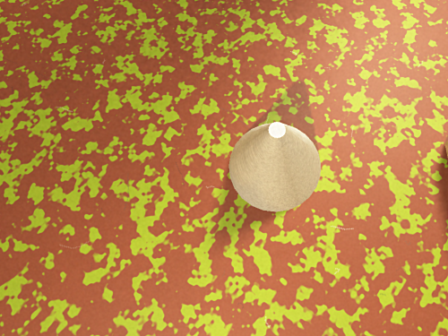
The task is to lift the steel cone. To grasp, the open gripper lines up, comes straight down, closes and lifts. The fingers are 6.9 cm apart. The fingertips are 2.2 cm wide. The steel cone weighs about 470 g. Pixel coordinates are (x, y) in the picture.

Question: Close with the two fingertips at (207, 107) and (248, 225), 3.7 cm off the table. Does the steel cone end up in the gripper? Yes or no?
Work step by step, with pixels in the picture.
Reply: Way in: clear.
Between the pads: nothing. They close 0.5 cm to the side of it.
Answer: No
